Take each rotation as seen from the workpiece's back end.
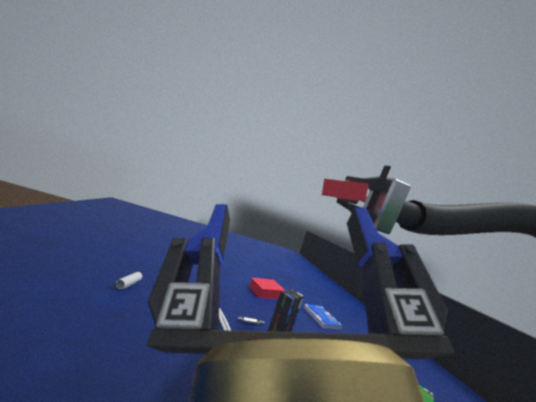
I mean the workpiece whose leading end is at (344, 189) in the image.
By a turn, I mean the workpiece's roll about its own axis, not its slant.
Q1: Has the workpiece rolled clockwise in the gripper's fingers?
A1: Yes
